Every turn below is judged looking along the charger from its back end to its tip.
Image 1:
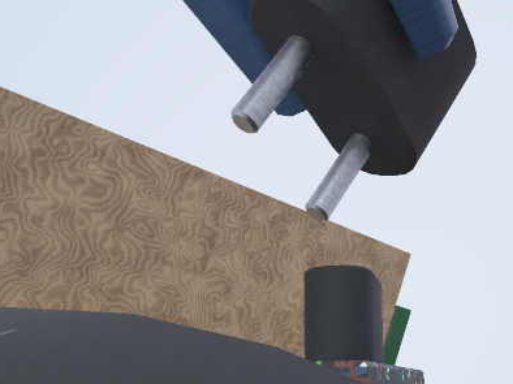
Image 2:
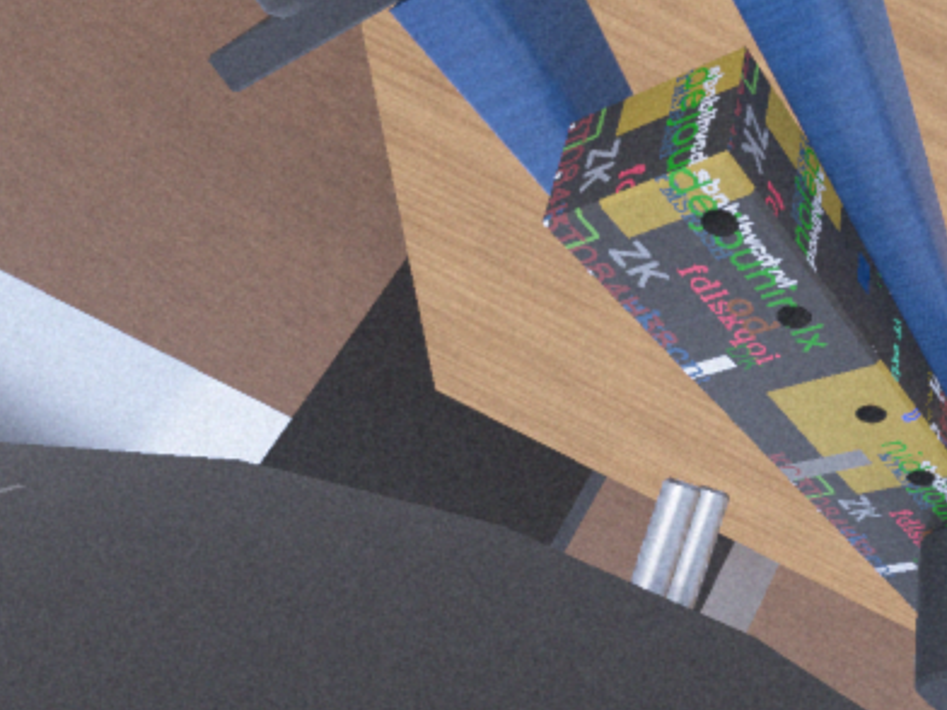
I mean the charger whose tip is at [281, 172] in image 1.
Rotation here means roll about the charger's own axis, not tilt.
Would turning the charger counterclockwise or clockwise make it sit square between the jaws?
clockwise
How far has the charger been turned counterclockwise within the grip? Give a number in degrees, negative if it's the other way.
+4
